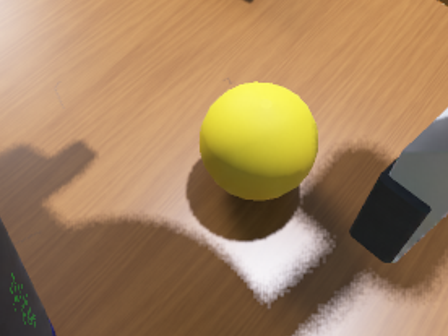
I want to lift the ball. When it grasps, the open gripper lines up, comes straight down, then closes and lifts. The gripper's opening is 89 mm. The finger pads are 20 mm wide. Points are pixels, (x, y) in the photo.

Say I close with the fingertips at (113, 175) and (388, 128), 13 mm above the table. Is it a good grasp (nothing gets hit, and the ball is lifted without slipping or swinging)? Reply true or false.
true
